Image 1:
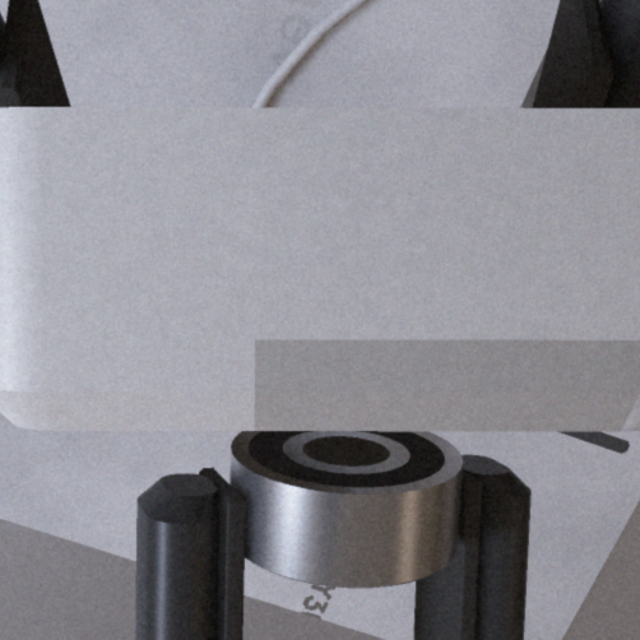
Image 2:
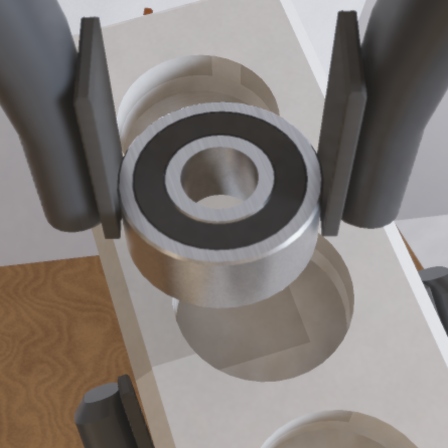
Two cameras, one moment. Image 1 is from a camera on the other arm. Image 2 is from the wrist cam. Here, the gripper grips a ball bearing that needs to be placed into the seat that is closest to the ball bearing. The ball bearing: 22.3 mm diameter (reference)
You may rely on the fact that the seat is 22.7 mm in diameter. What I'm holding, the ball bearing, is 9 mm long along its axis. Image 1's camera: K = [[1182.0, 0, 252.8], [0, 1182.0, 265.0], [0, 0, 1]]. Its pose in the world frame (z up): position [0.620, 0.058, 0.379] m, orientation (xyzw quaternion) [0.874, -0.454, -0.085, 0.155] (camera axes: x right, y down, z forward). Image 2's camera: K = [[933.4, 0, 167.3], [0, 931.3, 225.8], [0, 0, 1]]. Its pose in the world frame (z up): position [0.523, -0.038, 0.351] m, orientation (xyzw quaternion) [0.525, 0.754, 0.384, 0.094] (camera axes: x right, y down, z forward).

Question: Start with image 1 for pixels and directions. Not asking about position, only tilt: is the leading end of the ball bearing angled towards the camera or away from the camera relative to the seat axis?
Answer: towards

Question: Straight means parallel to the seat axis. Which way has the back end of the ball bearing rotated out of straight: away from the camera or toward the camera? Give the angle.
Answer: Away from the camera, 7°

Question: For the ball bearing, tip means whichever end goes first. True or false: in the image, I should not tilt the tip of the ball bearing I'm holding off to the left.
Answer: False

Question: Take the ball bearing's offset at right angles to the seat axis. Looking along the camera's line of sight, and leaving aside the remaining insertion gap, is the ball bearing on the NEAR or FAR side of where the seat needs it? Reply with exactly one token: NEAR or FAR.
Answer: FAR

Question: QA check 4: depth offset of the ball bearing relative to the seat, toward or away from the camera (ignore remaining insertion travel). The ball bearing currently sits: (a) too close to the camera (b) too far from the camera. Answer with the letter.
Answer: b
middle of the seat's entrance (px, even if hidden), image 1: [309, 325]
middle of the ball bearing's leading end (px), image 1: [346, 450]
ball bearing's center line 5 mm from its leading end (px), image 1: [343, 499]
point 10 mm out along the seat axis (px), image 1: [309, 433]
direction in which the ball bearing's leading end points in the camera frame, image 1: [0.04, -0.98, -0.19]
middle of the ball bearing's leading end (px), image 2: [220, 224]
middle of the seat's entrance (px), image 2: [262, 294]
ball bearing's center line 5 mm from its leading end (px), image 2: [220, 198]
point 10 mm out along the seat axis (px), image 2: [265, 261]
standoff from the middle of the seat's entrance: 13 mm
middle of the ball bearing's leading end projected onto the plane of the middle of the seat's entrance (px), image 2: [221, 269]
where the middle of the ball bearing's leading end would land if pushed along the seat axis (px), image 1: [346, 319]
